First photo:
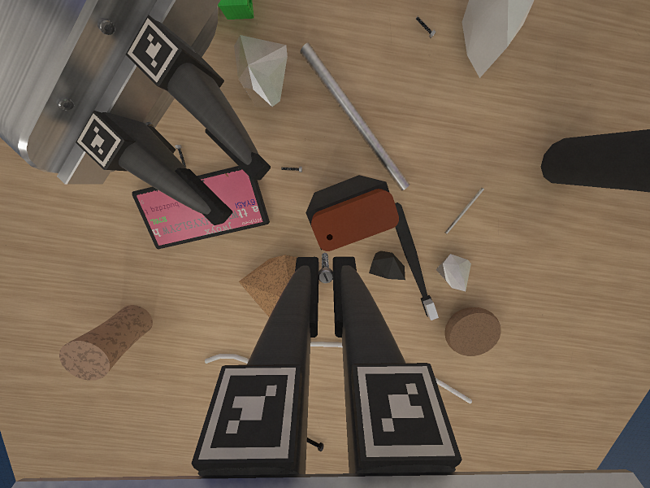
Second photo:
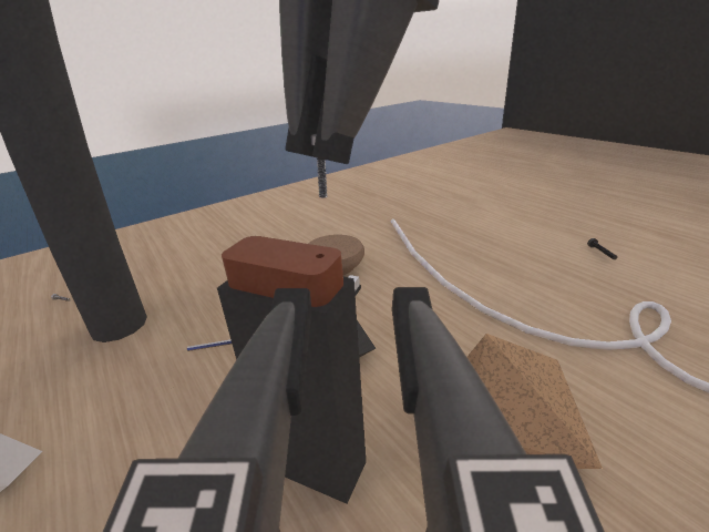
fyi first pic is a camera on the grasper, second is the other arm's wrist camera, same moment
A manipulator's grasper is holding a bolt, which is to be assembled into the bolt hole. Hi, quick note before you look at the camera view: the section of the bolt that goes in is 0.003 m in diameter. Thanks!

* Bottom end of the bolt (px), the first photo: x=324, y=255
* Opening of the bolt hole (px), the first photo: x=329, y=237
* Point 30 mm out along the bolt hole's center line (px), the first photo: x=331, y=256
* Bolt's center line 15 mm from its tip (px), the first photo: x=325, y=270
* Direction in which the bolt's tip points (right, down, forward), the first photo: [-0.03, -0.36, 0.93]
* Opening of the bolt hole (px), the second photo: x=319, y=256
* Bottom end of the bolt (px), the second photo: x=323, y=197
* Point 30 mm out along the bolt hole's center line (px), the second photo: x=310, y=176
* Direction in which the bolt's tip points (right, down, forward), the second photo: [0.02, 0.90, 0.44]
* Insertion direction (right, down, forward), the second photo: [0.06, 0.87, 0.50]
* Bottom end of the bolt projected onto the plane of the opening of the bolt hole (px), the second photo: x=329, y=255
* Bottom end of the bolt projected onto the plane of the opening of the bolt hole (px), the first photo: x=324, y=241
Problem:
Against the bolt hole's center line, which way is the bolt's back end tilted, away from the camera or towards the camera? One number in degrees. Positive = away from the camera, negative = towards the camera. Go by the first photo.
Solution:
4
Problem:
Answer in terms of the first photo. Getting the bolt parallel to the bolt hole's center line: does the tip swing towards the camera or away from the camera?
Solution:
Away
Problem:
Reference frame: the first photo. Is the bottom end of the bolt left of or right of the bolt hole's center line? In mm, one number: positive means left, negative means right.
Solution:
3
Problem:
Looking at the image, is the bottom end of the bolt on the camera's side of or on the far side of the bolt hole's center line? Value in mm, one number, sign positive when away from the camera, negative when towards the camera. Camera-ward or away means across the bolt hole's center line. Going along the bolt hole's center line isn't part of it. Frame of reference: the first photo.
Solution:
2
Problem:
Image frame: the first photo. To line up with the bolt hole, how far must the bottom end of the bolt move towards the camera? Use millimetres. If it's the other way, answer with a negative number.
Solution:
2
